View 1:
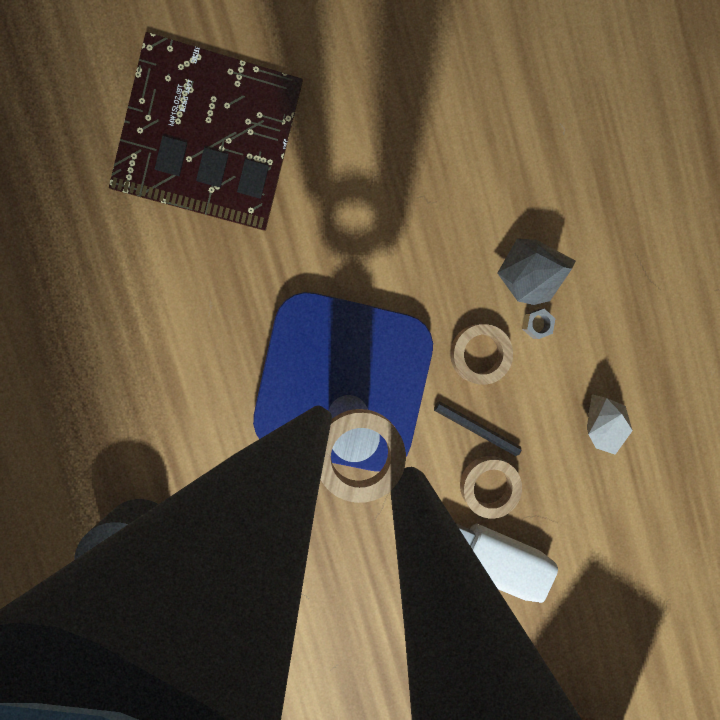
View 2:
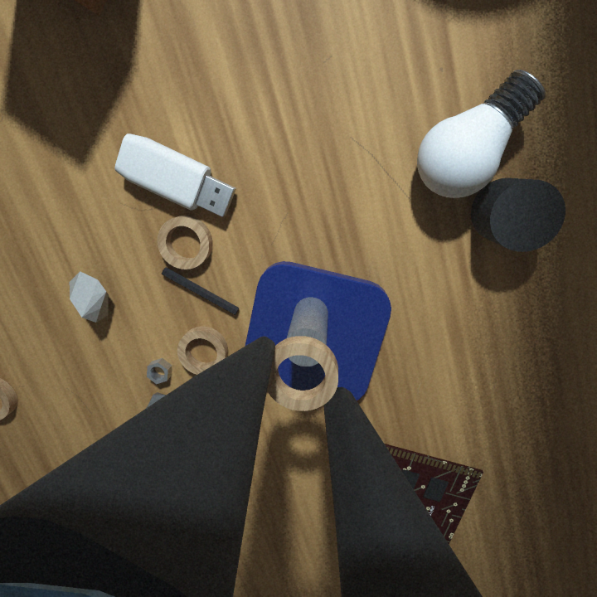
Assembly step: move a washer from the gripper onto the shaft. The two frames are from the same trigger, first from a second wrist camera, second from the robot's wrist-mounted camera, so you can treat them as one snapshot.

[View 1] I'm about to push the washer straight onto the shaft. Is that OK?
Yes. It's lined up and straight, so push it straight on.
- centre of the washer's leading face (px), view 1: (359, 451)
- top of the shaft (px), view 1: (354, 437)
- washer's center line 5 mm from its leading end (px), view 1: (360, 457)
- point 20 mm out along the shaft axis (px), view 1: (360, 456)
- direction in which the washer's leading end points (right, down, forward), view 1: [-0.08, -0.05, 1.00]
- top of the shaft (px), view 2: (305, 347)
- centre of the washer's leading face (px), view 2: (301, 369)
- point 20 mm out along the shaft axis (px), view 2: (300, 377)
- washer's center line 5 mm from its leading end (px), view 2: (300, 377)
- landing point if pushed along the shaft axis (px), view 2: (305, 347)
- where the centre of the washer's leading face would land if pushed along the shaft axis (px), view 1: (355, 437)
